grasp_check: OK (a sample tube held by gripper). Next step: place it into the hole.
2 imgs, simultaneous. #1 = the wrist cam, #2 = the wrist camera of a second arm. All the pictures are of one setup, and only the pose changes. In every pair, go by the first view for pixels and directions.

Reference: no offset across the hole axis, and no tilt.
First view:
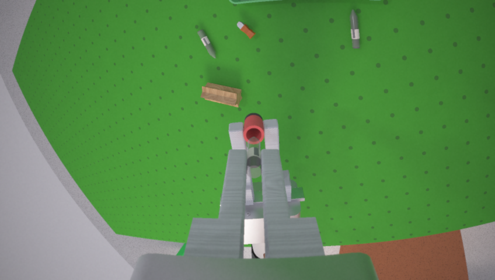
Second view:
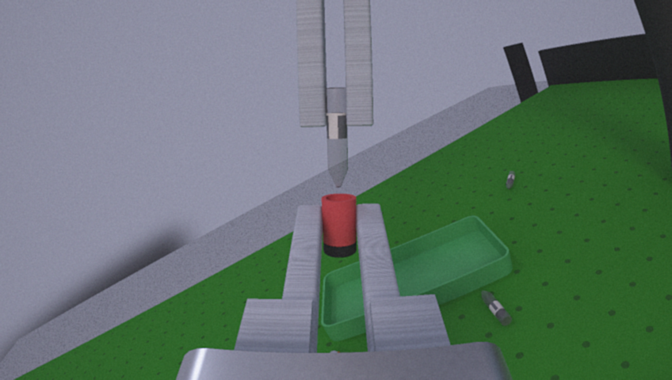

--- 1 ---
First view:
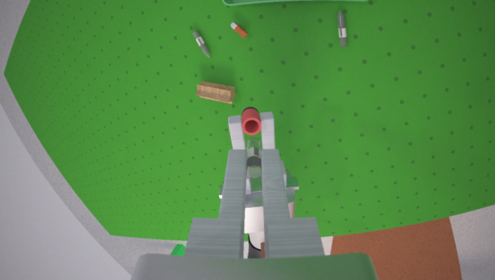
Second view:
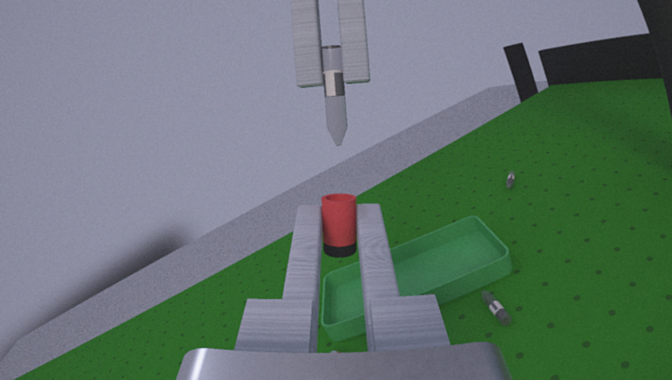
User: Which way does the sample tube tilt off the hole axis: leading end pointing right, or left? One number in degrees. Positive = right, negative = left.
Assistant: 3
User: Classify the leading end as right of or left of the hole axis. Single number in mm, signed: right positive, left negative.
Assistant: 0.7
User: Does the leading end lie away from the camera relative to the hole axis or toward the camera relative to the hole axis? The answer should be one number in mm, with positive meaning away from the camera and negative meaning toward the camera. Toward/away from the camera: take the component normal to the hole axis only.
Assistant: -1.4
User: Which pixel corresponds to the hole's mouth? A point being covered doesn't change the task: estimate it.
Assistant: (251, 126)
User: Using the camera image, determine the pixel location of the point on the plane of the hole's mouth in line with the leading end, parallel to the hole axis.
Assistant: (252, 125)
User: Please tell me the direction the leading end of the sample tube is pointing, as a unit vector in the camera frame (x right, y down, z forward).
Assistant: [0.02, -0.46, 0.89]
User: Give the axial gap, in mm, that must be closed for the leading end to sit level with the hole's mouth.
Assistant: 27.5 mm

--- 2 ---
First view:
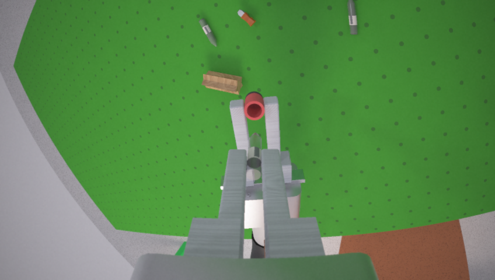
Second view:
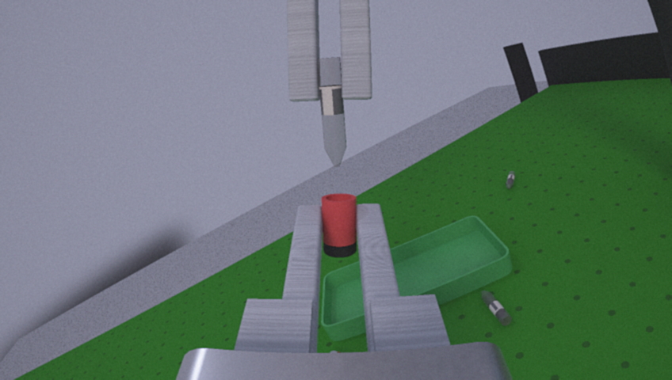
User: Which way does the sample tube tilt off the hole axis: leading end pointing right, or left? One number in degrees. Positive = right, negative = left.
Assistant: 2
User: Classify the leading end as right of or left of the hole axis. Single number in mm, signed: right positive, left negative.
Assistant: 0.6
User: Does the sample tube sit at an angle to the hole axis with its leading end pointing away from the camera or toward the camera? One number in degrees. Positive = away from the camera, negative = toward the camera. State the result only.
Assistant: -8
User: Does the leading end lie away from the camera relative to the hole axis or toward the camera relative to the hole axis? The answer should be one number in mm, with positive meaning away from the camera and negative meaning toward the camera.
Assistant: 13.6
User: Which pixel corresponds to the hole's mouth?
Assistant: (254, 110)
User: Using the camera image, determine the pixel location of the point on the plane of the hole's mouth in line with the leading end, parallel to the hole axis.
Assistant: (255, 124)
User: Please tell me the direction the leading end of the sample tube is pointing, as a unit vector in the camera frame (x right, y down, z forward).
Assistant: [0.05, -0.57, 0.82]
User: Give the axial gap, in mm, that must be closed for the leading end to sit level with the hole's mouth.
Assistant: 19.1 mm

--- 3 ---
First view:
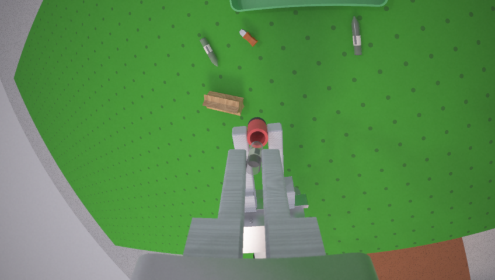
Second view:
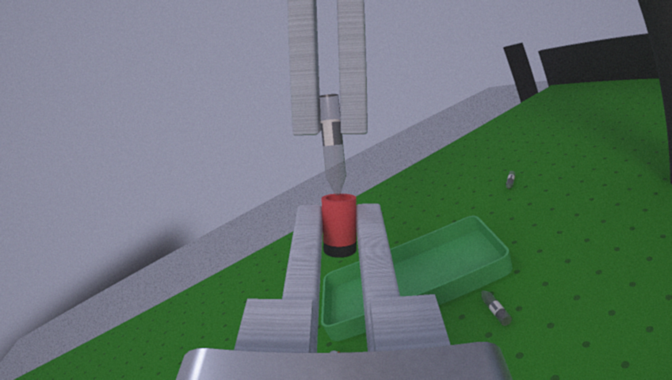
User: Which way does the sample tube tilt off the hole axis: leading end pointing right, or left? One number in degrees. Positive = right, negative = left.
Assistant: 4
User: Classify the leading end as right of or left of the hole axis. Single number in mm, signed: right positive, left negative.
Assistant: -0.3
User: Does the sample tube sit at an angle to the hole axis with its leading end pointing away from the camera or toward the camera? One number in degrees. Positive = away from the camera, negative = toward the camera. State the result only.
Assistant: 6
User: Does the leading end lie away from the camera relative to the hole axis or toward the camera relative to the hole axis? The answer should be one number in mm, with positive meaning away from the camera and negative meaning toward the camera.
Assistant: 3.5
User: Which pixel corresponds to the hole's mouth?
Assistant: (257, 138)
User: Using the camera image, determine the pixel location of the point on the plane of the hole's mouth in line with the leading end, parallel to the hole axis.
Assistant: (257, 142)
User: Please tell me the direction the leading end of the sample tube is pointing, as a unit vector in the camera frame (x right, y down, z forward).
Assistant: [0.10, -0.32, 0.94]
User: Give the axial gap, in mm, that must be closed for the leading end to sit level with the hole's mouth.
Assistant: 2.4 mm

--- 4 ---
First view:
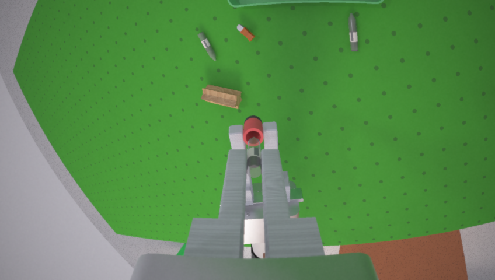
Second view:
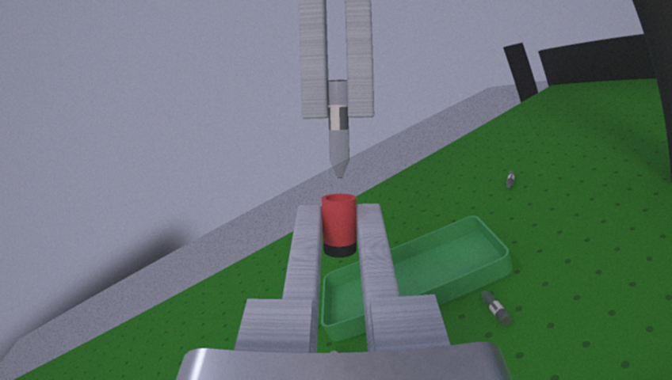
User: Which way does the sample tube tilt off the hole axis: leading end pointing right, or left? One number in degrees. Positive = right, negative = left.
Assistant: 0
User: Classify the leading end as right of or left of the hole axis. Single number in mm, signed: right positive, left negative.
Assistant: 0.6
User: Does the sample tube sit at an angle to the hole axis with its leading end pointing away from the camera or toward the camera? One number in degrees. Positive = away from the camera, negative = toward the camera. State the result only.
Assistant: 1
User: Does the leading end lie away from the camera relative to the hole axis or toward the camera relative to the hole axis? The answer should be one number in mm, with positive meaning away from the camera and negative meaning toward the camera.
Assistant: -4.0
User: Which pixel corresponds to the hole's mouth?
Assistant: (253, 137)
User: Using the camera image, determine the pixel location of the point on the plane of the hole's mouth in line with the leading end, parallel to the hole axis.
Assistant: (253, 133)
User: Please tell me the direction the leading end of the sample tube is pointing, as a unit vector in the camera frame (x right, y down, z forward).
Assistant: [0.02, -0.45, 0.89]
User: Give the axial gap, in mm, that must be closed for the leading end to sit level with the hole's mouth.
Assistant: 9.9 mm

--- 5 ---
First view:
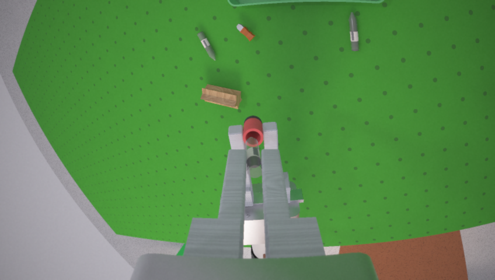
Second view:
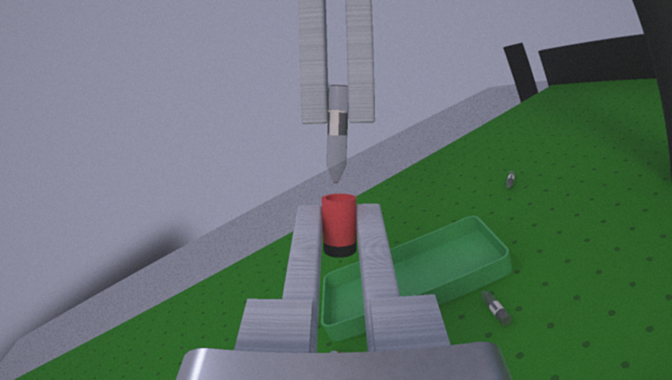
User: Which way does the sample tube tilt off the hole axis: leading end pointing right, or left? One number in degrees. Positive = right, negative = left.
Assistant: -3
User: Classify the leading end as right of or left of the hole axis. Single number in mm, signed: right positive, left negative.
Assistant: -1.8
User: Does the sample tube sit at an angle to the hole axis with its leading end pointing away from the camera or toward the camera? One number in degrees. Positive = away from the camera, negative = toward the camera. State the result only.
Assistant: 1
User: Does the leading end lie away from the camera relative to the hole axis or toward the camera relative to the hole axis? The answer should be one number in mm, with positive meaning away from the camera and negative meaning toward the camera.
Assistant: -3.2
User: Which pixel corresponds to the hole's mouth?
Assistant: (253, 137)
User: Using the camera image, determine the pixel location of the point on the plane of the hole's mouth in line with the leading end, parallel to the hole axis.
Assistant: (251, 134)
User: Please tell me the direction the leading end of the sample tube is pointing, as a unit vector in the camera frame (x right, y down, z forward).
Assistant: [-0.04, -0.45, 0.89]
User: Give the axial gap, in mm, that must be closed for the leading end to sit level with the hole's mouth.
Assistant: 7.3 mm
